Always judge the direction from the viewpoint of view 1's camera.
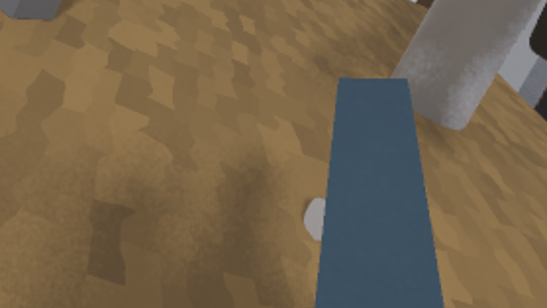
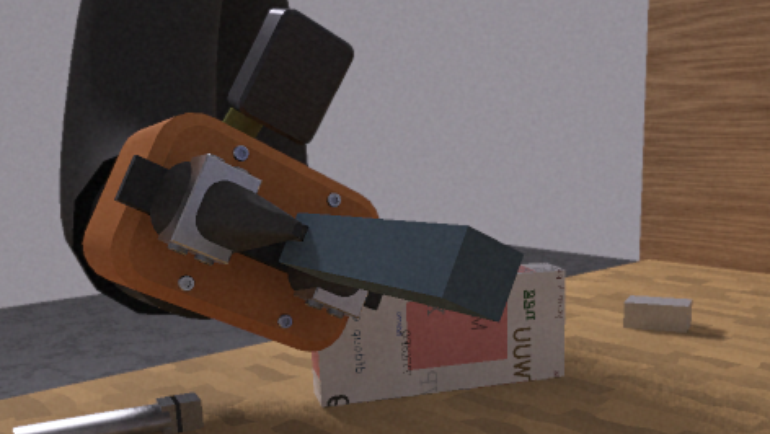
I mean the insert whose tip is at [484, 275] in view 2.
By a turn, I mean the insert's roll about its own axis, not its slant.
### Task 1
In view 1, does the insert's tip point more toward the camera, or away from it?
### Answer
Away
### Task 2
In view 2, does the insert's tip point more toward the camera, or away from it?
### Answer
Toward
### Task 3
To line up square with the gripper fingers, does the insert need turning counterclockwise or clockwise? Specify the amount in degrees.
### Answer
Counterclockwise, 1°
